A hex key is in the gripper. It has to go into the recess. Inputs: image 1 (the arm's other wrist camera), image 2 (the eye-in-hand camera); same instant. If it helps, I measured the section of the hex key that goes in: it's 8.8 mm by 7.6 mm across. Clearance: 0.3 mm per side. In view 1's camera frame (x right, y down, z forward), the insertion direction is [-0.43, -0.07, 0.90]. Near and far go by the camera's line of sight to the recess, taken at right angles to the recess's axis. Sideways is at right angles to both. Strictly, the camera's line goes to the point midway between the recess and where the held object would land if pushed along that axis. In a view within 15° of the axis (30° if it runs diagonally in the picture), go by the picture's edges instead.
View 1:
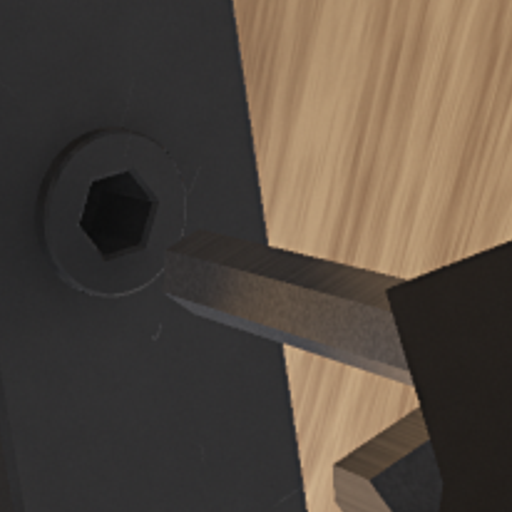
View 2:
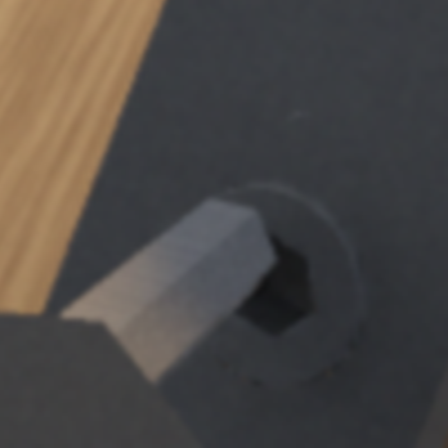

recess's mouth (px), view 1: (118, 213)
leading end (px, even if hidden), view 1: (194, 270)
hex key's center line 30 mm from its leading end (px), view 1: (366, 320)
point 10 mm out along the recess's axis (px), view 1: (172, 226)
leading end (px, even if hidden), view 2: (230, 245)
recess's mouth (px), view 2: (266, 285)
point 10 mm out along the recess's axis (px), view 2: (226, 308)
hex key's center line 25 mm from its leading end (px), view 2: (128, 335)
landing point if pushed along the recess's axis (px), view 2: (271, 225)
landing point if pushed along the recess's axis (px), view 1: (138, 255)
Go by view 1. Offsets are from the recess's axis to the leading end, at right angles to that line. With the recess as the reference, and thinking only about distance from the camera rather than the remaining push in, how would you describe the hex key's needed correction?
Closer to the camera
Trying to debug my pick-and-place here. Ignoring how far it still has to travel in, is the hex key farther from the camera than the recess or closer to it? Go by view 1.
Farther
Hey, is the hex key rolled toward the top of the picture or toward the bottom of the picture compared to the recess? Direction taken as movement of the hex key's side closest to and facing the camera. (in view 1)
down
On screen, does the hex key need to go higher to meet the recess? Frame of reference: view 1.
Yes
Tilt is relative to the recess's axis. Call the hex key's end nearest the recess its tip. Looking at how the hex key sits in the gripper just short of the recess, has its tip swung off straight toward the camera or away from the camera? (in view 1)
Its tip has swung 6.2° away from the camera.
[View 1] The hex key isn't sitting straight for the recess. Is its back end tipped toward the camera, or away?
Toward
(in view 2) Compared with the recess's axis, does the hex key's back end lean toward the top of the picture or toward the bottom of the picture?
down
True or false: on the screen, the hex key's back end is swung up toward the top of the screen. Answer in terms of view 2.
False
